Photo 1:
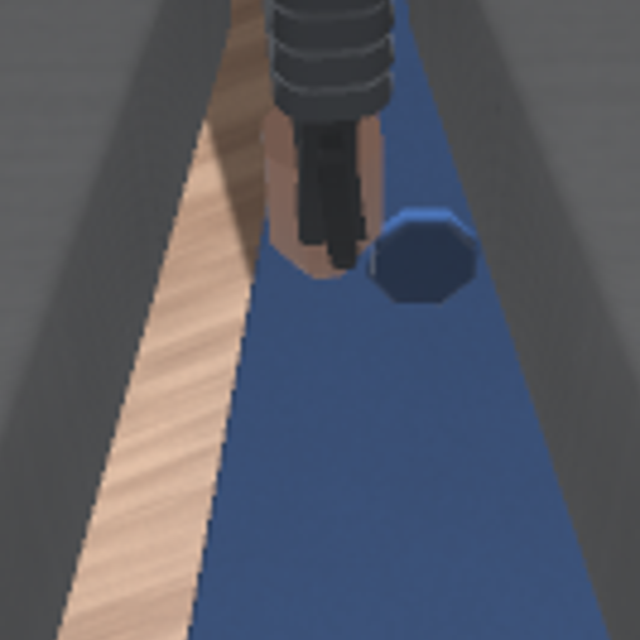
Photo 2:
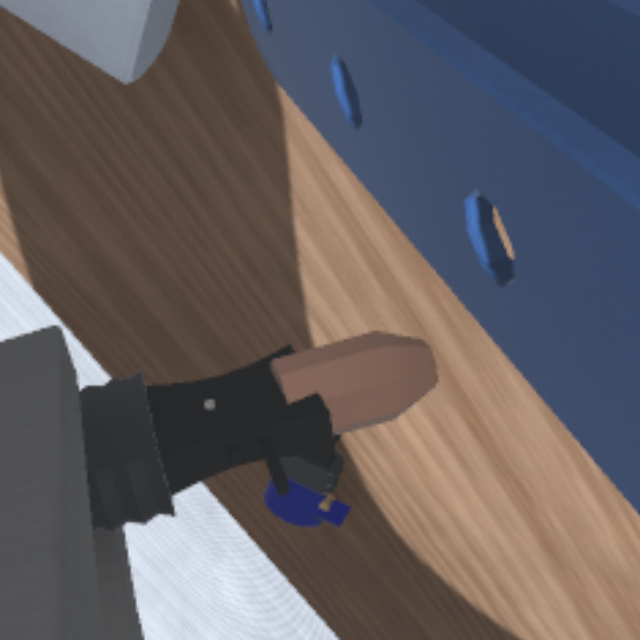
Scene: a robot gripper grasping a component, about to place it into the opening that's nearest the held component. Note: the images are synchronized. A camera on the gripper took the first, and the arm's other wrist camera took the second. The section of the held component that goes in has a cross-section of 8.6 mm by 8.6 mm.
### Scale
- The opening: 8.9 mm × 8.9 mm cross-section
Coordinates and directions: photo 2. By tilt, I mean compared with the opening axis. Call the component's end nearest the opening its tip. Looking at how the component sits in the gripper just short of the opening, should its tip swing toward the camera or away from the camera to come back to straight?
Its tip should swing 3.1° toward the camera.
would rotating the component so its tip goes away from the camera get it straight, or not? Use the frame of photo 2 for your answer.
no
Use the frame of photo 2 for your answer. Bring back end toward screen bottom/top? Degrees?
Toward screen bottom, 7.5°
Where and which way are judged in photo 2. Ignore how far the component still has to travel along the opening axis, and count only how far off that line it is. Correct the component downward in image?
No
